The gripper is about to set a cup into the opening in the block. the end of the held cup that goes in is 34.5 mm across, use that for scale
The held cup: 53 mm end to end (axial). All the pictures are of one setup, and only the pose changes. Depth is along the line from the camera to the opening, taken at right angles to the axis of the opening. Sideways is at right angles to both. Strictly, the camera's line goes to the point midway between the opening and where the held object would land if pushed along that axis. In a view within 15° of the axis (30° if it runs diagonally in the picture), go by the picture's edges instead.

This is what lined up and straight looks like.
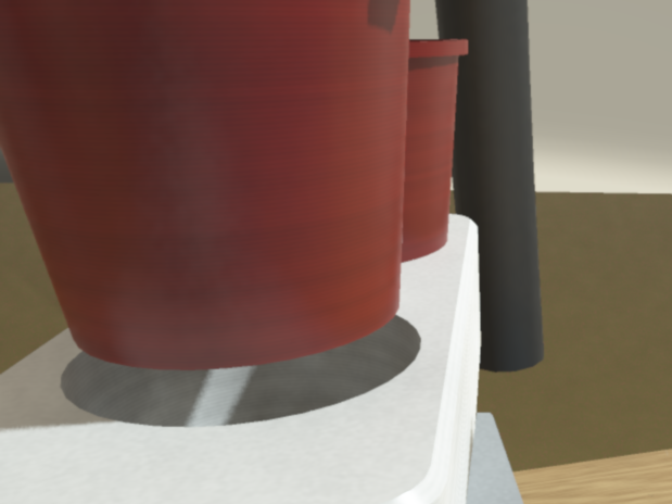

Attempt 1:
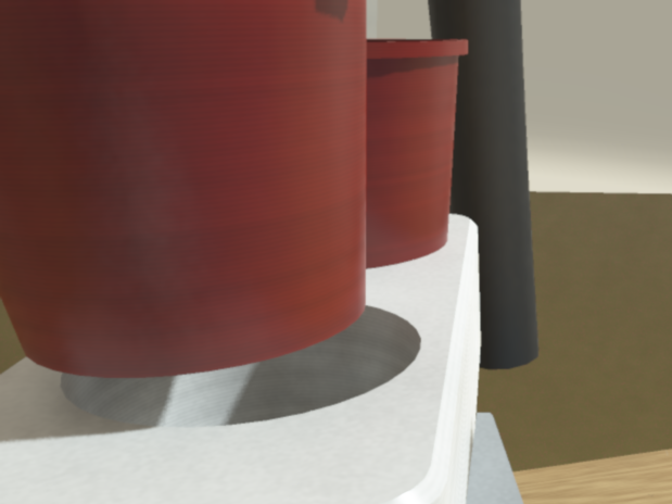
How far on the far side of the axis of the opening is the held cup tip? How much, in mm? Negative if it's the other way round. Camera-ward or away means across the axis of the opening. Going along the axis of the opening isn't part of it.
-1.7

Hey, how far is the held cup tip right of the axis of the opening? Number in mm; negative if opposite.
-4.2

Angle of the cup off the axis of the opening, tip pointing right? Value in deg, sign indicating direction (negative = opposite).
+1

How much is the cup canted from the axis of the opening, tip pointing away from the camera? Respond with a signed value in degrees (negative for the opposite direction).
0

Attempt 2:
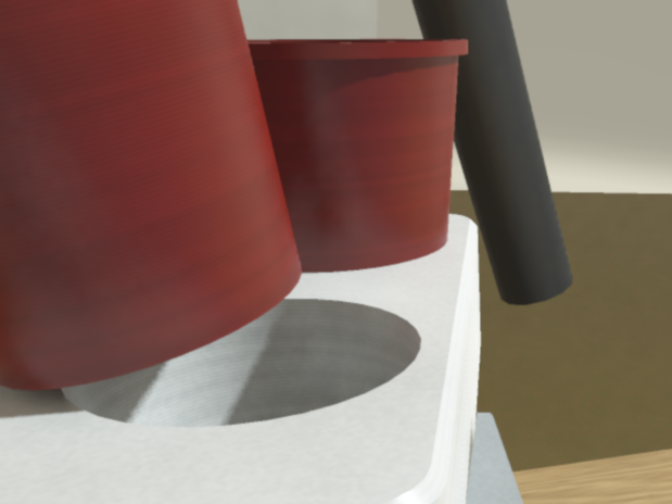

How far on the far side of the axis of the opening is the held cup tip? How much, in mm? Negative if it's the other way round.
+5.4

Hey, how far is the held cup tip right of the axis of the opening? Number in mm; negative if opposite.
-9.6

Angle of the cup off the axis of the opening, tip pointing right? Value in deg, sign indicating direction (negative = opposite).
+12

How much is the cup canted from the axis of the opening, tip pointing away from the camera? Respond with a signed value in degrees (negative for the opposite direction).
0
